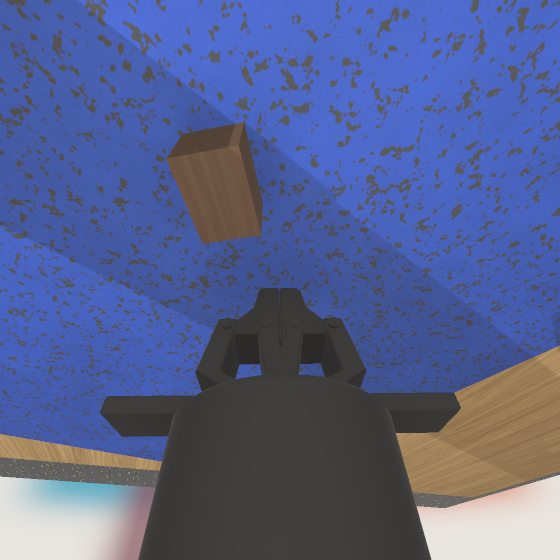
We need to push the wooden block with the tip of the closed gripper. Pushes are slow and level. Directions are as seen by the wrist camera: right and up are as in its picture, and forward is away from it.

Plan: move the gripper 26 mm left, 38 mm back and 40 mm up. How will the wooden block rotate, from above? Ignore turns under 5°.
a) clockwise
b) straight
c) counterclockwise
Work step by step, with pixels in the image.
The push goes from (279, 306) to (204, 200).
In the image, it goes mostly up.
The center of mass is at (222, 185). Projected to the push's height, it's at (220, 193).
The push's line passes left of the center of mass.
Pushing up, left of the center of mass, turns it clockwise.
Answer: a

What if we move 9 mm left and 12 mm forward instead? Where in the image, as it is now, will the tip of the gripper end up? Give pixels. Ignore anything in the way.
(262, 304)

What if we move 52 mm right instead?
(389, 306)

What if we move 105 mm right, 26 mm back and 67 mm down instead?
(554, 487)
